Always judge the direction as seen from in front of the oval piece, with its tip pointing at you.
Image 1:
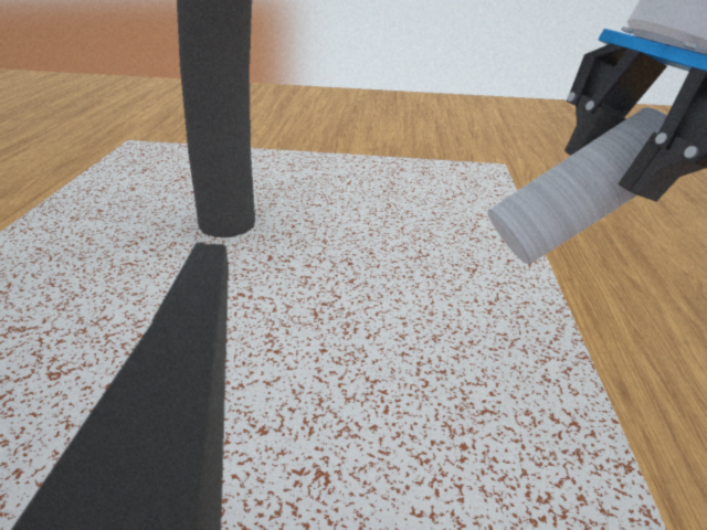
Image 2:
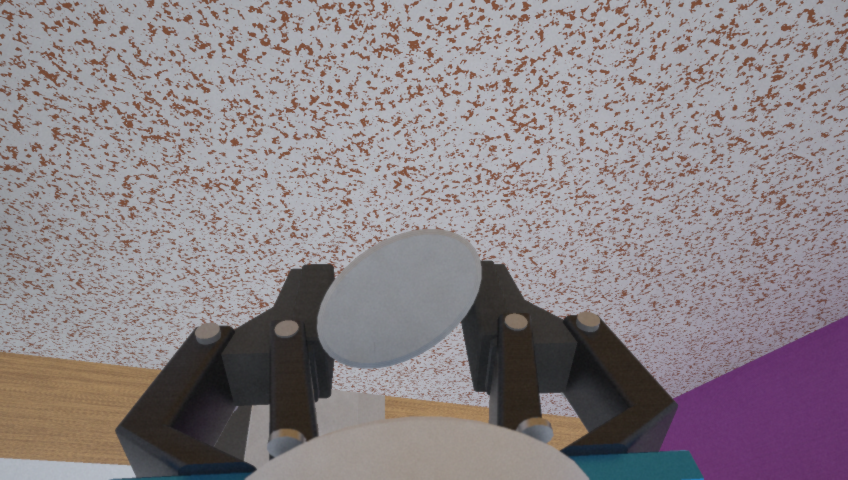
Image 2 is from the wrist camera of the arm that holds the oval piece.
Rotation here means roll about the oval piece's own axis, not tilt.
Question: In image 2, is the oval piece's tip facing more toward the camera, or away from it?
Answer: away
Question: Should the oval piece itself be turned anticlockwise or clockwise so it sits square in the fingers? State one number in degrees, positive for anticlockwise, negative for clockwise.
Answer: +31.8
